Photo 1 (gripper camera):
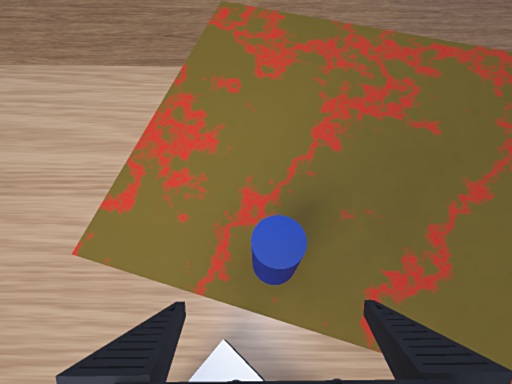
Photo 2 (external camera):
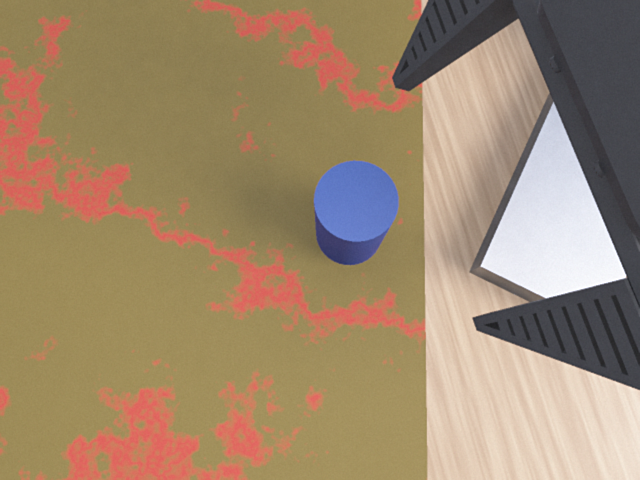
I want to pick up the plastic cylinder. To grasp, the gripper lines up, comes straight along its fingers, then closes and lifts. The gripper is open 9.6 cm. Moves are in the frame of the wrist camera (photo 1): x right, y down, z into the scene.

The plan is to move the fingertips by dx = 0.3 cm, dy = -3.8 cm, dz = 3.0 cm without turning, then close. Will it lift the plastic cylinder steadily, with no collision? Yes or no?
Yes
